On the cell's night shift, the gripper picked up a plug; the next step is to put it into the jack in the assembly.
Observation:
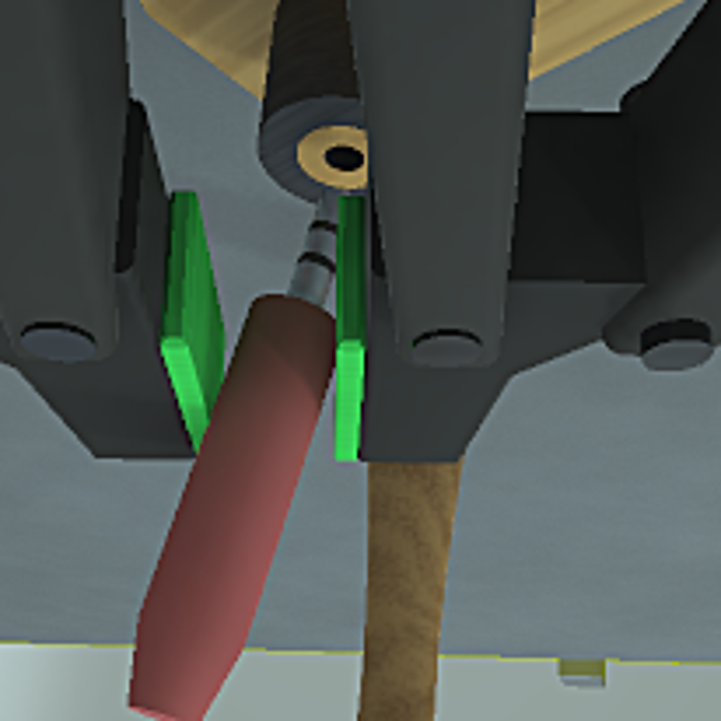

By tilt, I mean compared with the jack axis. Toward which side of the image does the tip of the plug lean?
Right
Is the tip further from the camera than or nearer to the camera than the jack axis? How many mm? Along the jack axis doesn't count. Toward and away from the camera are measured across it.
2.5 mm nearer
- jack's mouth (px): (344, 158)
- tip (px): (341, 195)
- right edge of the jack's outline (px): (364, 160)
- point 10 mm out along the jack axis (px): (335, 247)
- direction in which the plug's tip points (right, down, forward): [0.27, -0.91, 0.31]
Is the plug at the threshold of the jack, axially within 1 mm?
no
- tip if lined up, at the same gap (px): (339, 210)
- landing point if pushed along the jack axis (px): (346, 141)
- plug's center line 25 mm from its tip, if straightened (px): (314, 442)
